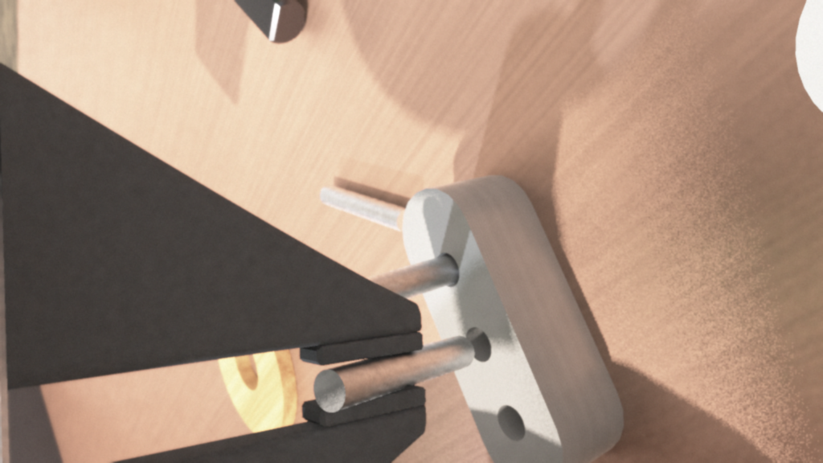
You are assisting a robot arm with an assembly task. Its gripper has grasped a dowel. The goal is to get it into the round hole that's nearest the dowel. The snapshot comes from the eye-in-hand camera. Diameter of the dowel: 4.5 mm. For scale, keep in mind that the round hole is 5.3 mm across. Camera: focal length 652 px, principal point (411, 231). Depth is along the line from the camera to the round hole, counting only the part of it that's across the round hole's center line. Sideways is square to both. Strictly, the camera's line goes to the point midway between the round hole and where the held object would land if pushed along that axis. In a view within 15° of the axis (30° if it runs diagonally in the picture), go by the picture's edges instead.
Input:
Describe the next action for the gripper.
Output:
Swing the dowel's tail end 3.1 deg down in the image and 20.8 deg away from the camera, pivoting on its tip. Move the dowel 1.9 mm away from the camera. Then push it straight in.
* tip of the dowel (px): (460, 351)
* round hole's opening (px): (478, 344)
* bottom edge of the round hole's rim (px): (485, 361)
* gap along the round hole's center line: 5.1 mm
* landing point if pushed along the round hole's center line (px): (486, 341)
